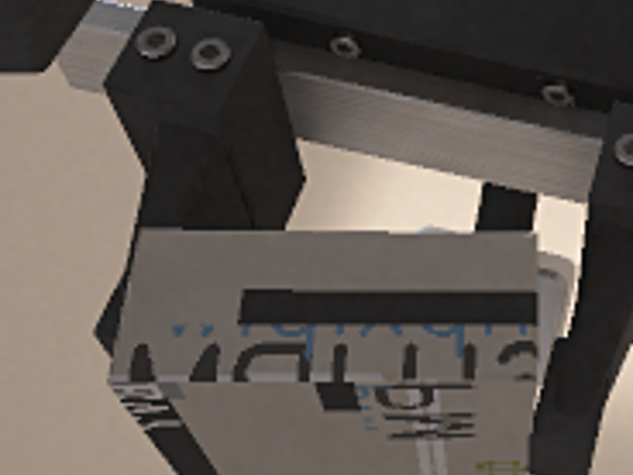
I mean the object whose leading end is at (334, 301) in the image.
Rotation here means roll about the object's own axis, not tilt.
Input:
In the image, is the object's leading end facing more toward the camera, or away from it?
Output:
toward

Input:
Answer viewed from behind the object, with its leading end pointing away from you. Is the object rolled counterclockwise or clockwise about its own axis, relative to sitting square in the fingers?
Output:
clockwise
